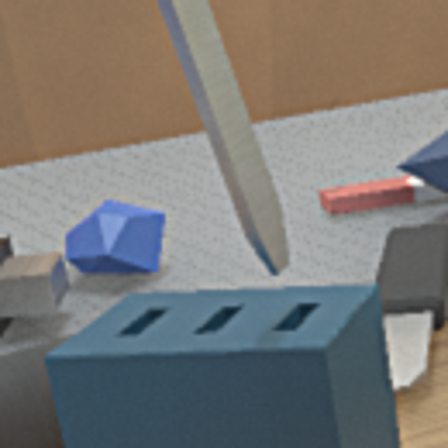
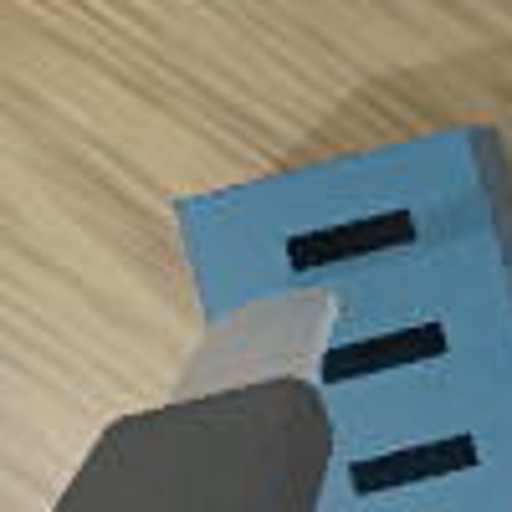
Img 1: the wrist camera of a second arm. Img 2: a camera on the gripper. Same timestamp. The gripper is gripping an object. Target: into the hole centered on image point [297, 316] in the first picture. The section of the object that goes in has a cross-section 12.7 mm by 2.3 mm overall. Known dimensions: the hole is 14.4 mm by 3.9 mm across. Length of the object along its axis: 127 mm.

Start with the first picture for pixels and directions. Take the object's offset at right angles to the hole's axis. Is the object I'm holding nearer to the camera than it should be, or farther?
It's farther than it should be.
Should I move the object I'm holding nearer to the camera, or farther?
I should move it nearer.
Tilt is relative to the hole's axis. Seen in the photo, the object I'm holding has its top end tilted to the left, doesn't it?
Yes
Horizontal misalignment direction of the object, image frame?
left
